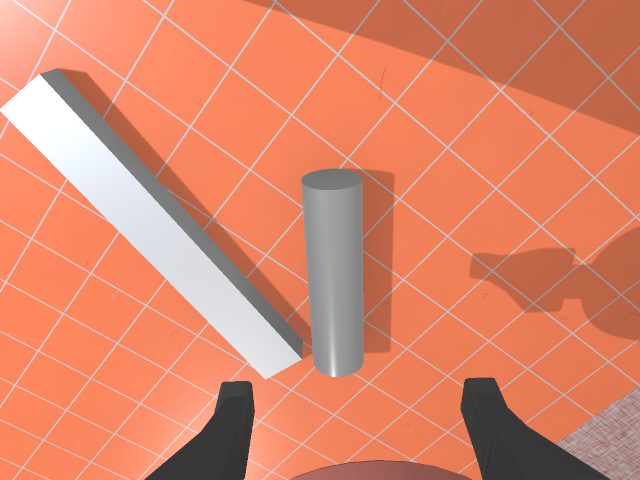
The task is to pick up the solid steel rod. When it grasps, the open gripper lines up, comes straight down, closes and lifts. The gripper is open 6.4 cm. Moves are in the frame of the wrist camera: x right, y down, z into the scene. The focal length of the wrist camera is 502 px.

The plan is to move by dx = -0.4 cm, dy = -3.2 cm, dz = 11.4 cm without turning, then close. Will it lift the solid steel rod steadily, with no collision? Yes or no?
Yes

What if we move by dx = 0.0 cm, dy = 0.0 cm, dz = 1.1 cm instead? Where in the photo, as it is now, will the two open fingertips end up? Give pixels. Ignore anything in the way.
(258, 386) and (452, 383)

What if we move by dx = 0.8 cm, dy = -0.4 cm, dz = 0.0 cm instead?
(279, 384) and (487, 381)

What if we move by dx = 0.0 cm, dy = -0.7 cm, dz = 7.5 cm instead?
(275, 329) and (415, 327)

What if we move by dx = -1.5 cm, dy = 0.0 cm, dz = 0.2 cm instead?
(207, 394) and (412, 392)

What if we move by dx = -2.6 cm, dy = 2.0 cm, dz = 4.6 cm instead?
(202, 410) and (363, 408)

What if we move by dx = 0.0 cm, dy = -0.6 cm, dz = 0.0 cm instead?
(253, 377) and (461, 374)

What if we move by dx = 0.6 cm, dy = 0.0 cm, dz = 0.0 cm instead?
(272, 397) and (480, 394)
